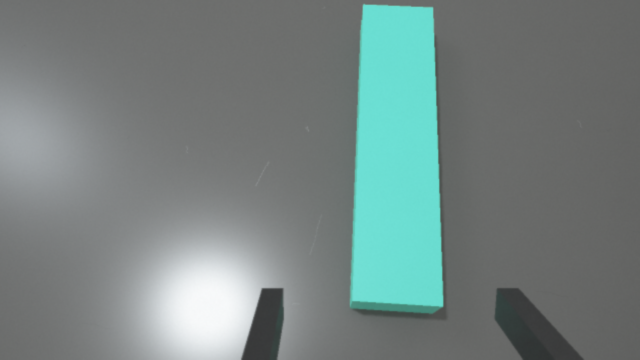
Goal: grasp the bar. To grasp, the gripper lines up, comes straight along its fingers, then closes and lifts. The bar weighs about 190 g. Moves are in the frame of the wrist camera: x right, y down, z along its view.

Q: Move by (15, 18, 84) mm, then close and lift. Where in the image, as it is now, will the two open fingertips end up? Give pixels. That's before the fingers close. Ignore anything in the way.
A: (329, 295) and (463, 295)

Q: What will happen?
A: The fingers miss it, and close on air.
